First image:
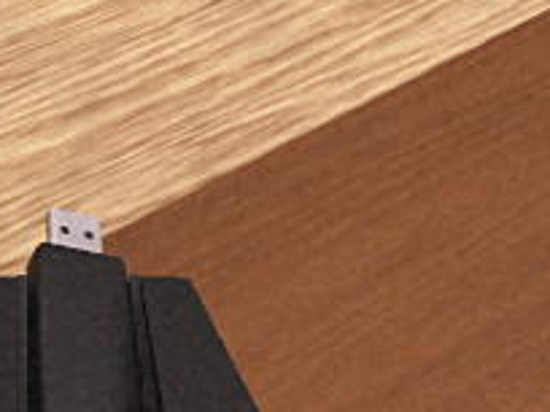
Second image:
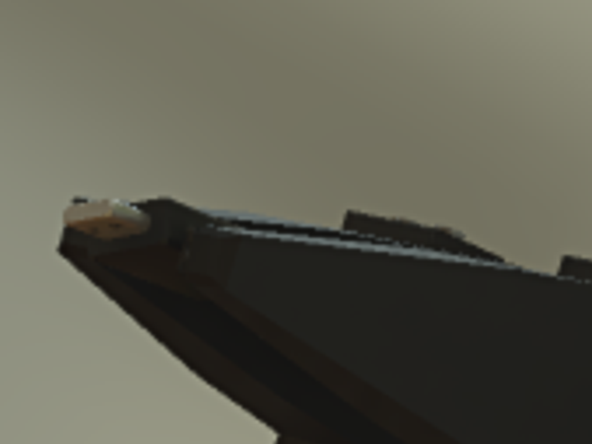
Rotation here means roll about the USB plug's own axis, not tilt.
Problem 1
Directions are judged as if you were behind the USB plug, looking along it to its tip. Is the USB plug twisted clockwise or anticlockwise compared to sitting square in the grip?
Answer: Clockwise

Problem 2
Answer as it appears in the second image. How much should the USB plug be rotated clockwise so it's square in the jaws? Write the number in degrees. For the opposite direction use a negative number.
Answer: 17.6
